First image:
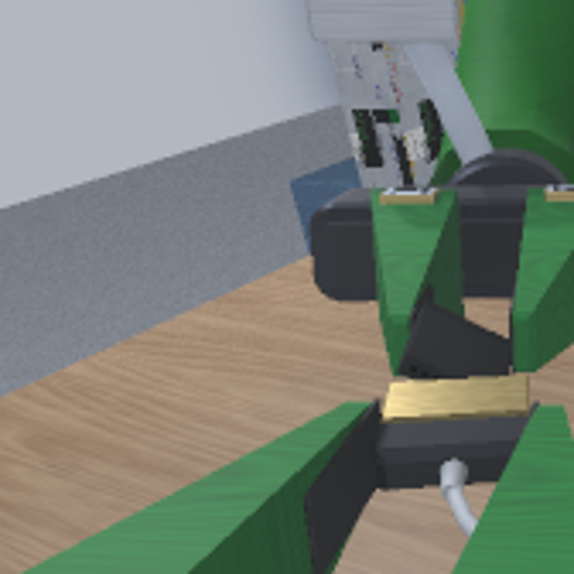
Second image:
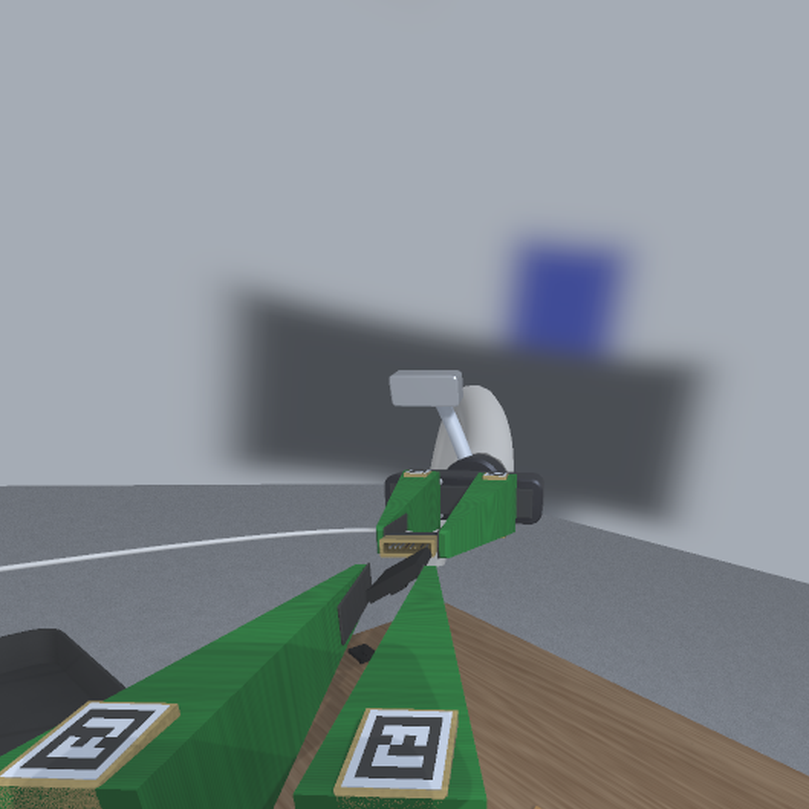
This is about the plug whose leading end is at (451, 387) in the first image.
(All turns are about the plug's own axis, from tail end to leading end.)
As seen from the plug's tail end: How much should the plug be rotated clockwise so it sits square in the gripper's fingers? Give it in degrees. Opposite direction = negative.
31
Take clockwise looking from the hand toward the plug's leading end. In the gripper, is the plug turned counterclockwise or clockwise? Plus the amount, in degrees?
counterclockwise, 31°
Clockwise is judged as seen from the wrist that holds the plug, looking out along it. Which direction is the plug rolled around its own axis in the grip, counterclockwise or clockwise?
counterclockwise
